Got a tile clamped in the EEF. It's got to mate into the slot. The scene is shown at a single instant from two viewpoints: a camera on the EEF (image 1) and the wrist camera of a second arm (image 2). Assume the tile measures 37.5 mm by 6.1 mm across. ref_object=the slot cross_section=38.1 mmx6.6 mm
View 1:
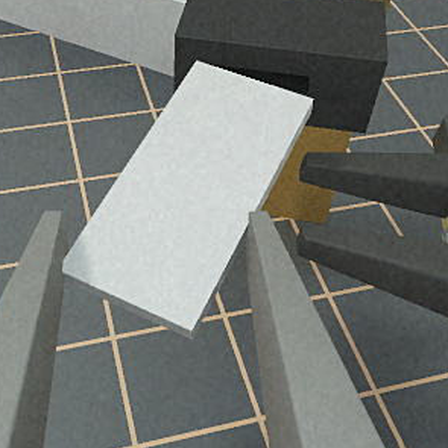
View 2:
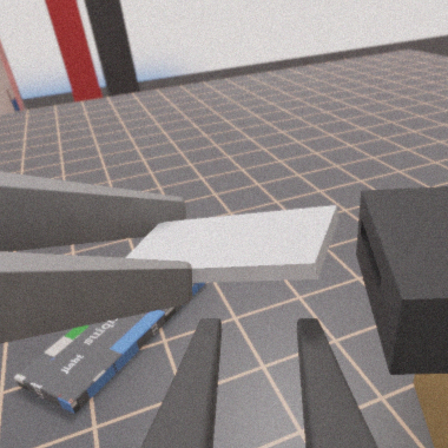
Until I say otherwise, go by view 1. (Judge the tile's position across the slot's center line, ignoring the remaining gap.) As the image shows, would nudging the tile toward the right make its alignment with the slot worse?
Yes

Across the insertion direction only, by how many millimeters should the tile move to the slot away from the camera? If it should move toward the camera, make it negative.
+8 mm

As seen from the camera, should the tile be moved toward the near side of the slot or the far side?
far

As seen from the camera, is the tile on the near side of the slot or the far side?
near

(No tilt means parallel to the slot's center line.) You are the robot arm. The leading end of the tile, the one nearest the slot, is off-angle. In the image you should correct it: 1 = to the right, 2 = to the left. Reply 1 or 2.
2

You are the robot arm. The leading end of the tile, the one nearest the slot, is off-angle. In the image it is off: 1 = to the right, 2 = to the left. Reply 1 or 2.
1

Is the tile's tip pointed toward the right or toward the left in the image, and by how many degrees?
Toward the right, 16°

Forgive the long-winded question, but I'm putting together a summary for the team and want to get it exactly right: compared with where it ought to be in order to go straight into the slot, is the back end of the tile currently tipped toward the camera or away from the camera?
Away

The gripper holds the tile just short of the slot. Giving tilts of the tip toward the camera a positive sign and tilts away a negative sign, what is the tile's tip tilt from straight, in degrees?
+13°
